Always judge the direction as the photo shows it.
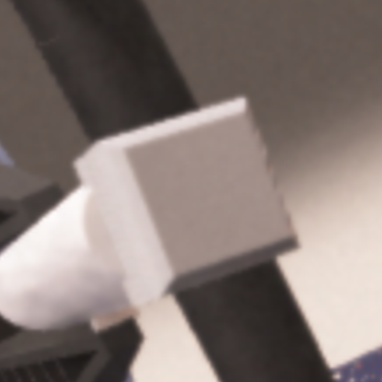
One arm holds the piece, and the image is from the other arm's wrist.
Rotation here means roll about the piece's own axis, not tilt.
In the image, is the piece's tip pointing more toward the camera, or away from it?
Toward
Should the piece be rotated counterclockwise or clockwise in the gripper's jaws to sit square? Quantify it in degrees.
Counterclockwise, 8°
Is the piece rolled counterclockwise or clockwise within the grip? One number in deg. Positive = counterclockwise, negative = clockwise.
-8
